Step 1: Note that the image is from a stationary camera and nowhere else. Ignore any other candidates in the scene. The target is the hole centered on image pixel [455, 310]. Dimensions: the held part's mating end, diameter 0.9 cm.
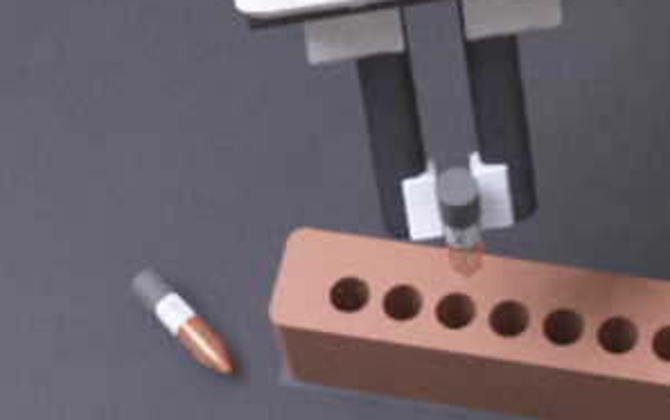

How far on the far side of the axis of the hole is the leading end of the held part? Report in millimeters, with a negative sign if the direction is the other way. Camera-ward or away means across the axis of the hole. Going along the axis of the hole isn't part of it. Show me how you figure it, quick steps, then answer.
Leading end at (468, 273), hole at (455, 310)
Gap along the axis ≈ 29.4 mm
Pushed straight in, it lands at (475, 325)
Its miss has a component of 17.0 px closer to the camera
Scale that way ≈ 3.17 px/mm
Offset = 17.0 / 3.17 = 5.4 mm
Answer: -5.4
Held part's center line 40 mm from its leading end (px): (457, 194)
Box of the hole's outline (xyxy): [434, 292, 476, 329]
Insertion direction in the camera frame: [0.08, 0.35, 0.93]
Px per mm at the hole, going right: 3.6
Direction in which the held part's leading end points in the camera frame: [0.08, 0.35, 0.93]
